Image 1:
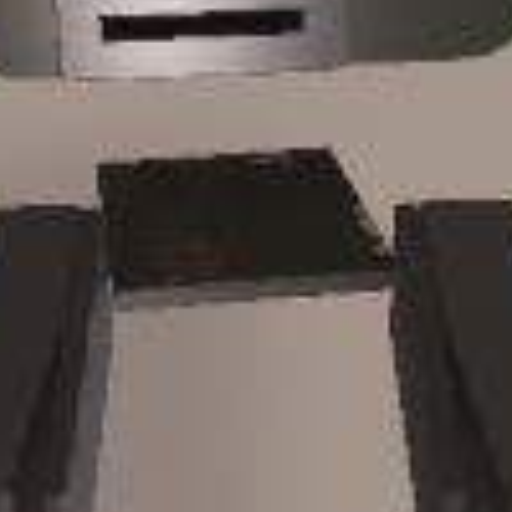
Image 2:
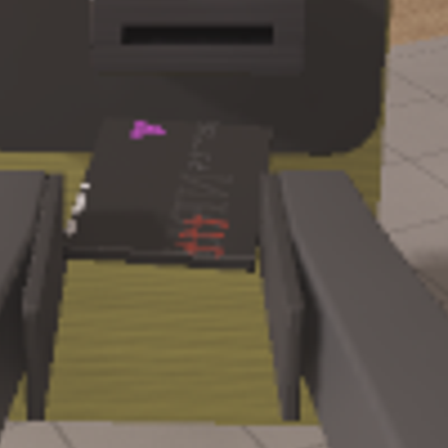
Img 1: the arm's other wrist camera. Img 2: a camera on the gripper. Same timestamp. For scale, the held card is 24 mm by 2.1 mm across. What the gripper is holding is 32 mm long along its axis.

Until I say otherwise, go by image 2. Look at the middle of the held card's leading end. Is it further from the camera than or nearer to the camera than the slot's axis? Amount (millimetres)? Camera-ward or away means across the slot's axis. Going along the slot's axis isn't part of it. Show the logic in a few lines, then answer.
Image 2: leading end at [188, 128], slot at [197, 34]
Image 1: leading end at [213, 163], slot at [201, 24]
Let g be the gap along the axis, d the offset away from image 2's camera, and s the offset to the right in image 2
s ≈ -0.1 mm
In image 2 it looks 13.2 mm out along the axis: 0.35 g + 0.94 d = 13.2
In image 1 it looks 14.2 mm out along the axis: 0.36 g - 0.93 d - 0.12 s = 14.2
Solving: g = 38.6 mm, d = -0.3 mm
Answer: nearer, 0.3 mm
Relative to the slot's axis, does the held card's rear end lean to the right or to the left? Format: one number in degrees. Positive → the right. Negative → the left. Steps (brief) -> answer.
Leading end at [188, 128]
30 mm back along its center line: [159, 250]
If it were straight, that would be at [180, 228]
The difference has a component of 18.8 px to the left
At about 8.14 px/mm, that's 18.8 / 8.14 = 2.3 mm
Its rear end leans asin(2.3 / 30) = 4° that way, so its leading end points to the right
Answer: -4
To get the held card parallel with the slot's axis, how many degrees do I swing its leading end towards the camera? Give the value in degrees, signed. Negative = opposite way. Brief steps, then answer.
Leading end at [188, 128]
30 mm back along its center line: [159, 250]
If it were straight, that would be at [180, 228]
The difference has a component of 25.0 px further from the camera
At about 7.15 px/mm, that's 25.0 / 7.15 = 3.5 mm
Its rear end leans asin(3.5 / 30) = 7° that way, so its leading end points nearer to the camera
Answer: -7
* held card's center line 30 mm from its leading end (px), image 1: [256, 280]
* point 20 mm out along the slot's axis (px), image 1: [207, 87]
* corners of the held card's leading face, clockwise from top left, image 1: [95, 162], [329, 146], [329, 165], [96, 181]
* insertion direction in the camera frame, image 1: [-0.05, -0.41, 0.91]
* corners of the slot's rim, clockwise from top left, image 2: [121, 24], [274, 25], [273, 45], [121, 44]
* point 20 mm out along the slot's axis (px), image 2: [193, 79]
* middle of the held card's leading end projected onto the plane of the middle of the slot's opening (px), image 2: [197, 33]
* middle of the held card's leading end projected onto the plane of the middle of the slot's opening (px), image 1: [201, 27]
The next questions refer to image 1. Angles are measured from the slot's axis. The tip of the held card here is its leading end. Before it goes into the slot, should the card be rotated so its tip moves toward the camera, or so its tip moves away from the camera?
It should be rotated so its tip moves toward the camera.
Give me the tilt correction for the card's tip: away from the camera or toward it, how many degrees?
Toward the camera, 6°
